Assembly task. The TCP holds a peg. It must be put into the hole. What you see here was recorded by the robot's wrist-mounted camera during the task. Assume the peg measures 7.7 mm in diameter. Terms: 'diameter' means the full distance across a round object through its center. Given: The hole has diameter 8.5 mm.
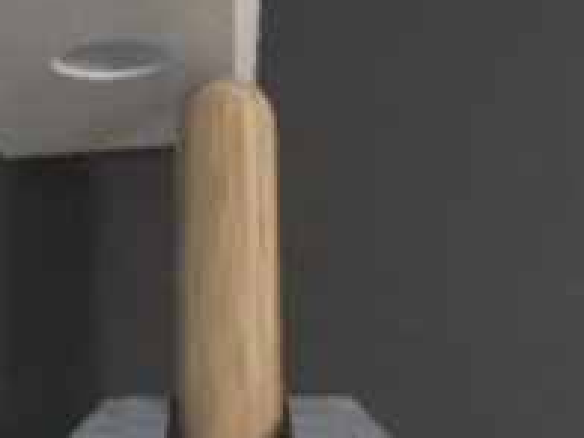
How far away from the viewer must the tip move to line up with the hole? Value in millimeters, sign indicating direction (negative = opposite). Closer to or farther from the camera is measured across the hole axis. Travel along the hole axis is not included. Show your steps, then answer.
Tip at [224, 78], hole at [114, 60]
Gap along the axis ≈ 0.2 mm
Pushed straight in, it lands at [224, 76]
Its miss has a component of 23.9 px away from the viewer
Scale that way ≈ 3.73 px/mm
Offset = 23.9 / 3.73 = 6.4 mm
So: -6.4

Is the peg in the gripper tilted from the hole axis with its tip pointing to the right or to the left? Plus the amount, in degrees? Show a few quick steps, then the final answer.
Tip at [224, 78]
20 mm back along its center line: [228, 337]
If it were straight, that would be at [247, 336]
The difference has a component of 18.7 px to the left
At about 13.37 px/mm, that's 18.7 / 13.37 = 1.4 mm
Its rear end leans asin(1.4 / 20) = 4° that way, so its tip points to the right
So: 4° right
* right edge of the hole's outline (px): [170, 56]
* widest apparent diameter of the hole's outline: 113 px
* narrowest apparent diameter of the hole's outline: 34 px
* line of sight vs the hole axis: 73°
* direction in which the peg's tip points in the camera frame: [0.00, -0.95, 0.31]
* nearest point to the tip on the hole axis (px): [114, 63]
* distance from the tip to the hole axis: 10.6 mm
